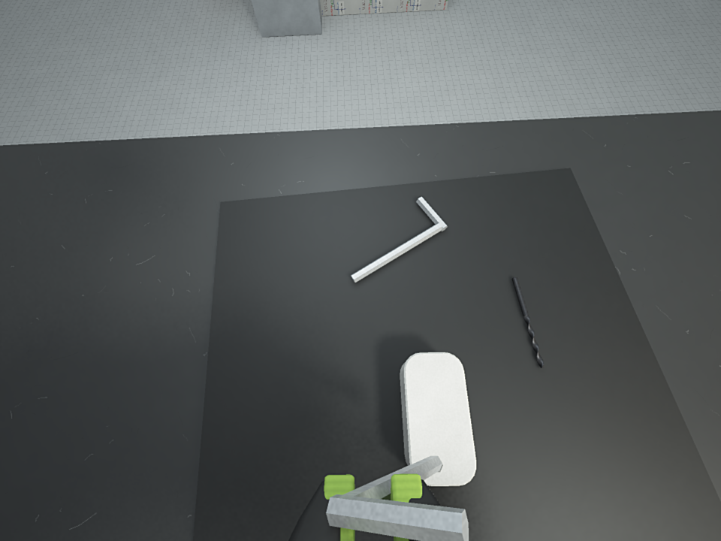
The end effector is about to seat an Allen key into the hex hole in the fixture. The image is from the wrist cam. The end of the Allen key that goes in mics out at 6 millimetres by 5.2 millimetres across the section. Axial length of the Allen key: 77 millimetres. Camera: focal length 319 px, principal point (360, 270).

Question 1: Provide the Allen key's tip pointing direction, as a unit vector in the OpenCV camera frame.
[0.46, 0.35, 0.82]
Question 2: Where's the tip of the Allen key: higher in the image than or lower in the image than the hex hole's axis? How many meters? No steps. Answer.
higher, 0.0044 m
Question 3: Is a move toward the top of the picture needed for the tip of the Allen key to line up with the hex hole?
no
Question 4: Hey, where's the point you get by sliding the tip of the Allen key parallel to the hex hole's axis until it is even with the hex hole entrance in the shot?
(425, 454)
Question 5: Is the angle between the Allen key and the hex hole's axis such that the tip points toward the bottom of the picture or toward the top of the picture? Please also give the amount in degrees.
0°
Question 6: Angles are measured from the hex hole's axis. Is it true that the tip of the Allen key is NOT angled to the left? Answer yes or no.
yes
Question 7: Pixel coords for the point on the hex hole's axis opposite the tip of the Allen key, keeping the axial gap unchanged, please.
(447, 475)
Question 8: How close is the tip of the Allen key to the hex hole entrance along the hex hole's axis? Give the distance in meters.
Unclear when looking along the axis: about 0.0210 to 0.0400 m. A look from the side would help.
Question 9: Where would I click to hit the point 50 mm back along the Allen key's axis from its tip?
(388, 488)
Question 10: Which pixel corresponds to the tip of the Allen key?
(435, 462)
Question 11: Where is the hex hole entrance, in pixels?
(436, 465)
